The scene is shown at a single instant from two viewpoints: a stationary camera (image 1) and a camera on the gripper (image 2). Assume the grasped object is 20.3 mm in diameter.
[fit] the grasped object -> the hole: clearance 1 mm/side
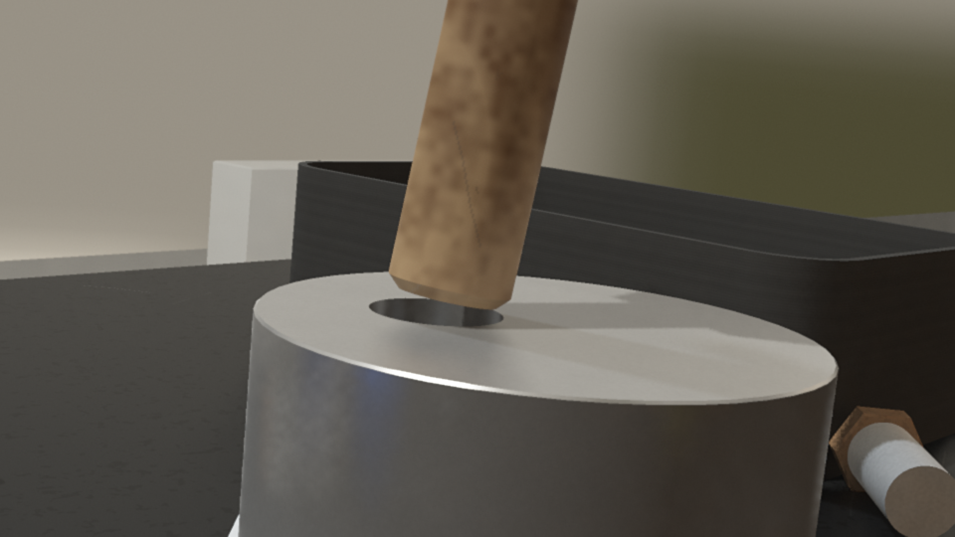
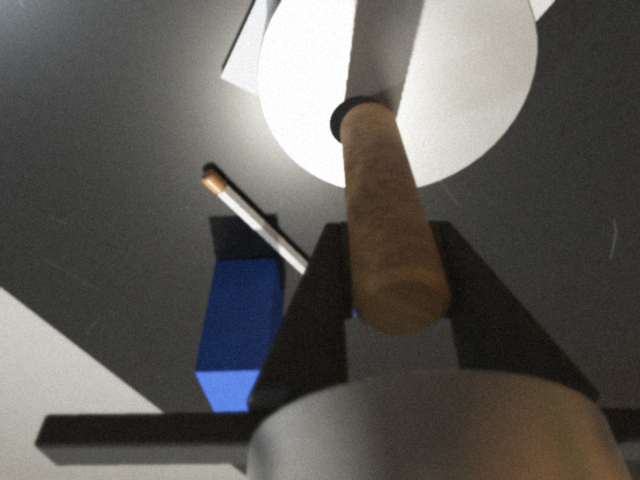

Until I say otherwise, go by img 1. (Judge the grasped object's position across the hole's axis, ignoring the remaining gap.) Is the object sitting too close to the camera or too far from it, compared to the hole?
Too close

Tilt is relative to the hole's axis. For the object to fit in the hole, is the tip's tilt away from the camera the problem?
No

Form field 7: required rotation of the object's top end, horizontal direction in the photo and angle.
Left, 7°

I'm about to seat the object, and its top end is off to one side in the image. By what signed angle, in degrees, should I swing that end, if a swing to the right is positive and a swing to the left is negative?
-7°

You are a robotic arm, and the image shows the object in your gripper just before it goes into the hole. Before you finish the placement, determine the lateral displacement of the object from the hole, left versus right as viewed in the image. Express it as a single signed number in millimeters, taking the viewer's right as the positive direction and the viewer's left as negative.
+1.6 mm

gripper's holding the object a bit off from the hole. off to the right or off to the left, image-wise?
to the right

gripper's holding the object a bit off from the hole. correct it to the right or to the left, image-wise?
to the left
